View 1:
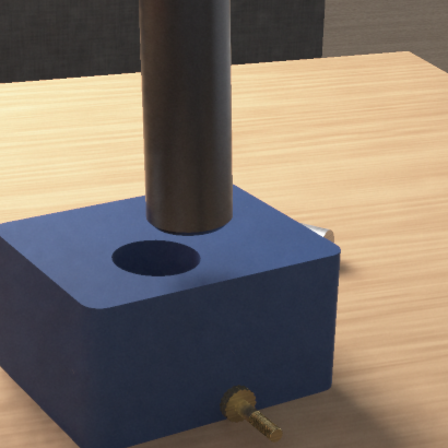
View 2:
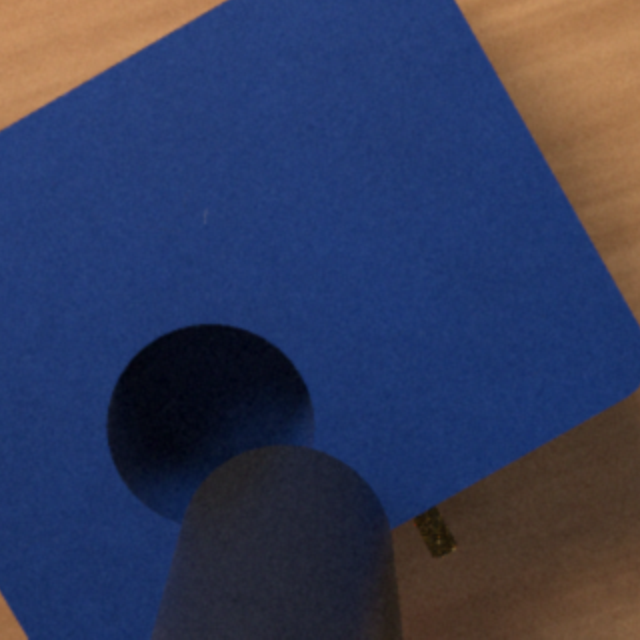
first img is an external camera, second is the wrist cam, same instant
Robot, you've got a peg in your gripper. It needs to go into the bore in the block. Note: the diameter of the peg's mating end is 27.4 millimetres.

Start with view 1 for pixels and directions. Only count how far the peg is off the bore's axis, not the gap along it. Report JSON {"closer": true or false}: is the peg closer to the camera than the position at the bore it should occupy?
{"closer": true}
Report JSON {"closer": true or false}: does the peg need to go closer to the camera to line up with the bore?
{"closer": false}
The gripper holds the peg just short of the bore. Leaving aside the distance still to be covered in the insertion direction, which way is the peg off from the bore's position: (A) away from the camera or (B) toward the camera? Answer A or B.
B
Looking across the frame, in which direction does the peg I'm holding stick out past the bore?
To the right.
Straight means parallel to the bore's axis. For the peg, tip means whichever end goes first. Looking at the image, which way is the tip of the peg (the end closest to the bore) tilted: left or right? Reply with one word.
right
